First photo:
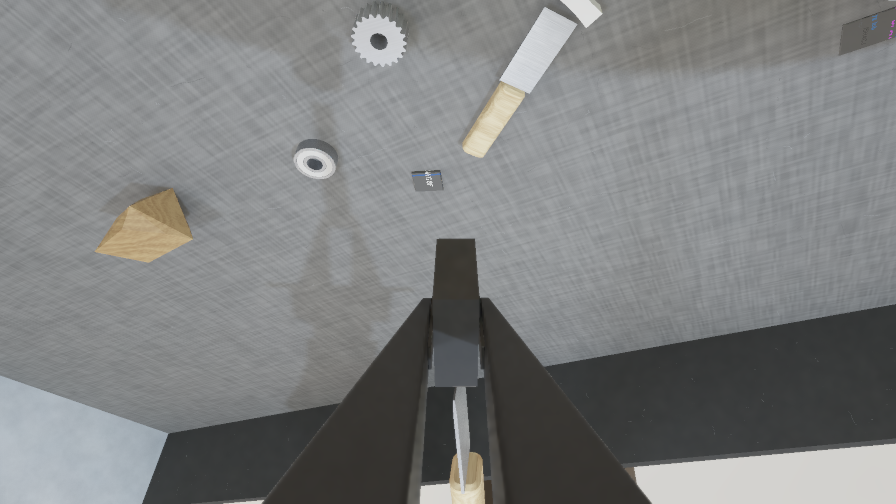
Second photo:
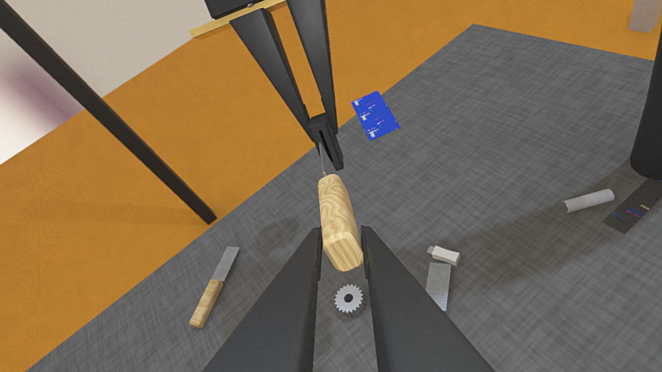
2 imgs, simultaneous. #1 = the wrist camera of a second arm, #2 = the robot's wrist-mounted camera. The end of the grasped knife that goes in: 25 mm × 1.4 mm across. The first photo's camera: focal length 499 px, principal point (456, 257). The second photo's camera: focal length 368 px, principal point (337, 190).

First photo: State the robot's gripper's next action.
Swing the grasped knife's rear end 3.7 degrees to the left and 3.2 degrees nearer to the camera, pivoting on its tip. Turn it 7.2 degrees clockwise, as seen from its rear end. Shift the grasped knife 3.6 mm nearer to the camera. Then slide it straight in.

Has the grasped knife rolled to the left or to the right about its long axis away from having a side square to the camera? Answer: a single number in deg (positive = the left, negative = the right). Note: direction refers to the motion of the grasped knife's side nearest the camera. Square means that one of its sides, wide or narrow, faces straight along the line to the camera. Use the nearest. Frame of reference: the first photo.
+10.6

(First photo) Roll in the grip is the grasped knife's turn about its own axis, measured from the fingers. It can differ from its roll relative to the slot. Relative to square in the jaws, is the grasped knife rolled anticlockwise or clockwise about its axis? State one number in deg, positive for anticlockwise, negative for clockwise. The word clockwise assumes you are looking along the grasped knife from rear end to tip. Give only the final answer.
+25.0
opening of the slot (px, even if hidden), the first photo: (457, 354)
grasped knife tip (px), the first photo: (457, 375)
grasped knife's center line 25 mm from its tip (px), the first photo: (461, 419)
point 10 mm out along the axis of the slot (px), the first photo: (457, 375)
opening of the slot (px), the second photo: (326, 146)
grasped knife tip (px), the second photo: (327, 156)
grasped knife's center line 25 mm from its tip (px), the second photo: (329, 168)
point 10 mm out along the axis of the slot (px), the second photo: (325, 150)
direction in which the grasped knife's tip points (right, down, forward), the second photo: [-0.08, -0.42, 0.91]
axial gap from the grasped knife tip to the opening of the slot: 13.6 mm
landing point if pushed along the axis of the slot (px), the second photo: (327, 150)
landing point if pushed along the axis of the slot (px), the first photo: (457, 348)

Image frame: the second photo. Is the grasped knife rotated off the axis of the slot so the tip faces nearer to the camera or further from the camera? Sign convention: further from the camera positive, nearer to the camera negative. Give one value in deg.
-1.4
